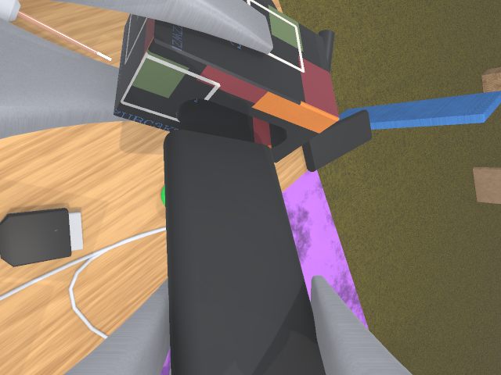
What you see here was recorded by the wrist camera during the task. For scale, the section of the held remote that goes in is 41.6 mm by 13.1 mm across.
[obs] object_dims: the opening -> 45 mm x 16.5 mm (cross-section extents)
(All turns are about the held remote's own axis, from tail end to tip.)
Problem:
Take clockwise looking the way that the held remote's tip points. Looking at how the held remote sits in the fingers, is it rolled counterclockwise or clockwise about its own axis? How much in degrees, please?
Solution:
clockwise, 26 degrees
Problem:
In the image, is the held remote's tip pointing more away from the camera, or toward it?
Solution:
away
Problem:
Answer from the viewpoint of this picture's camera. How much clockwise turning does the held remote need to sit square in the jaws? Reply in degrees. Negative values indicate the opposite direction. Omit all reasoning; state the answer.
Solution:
-26
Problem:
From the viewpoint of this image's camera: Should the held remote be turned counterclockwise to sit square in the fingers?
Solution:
yes
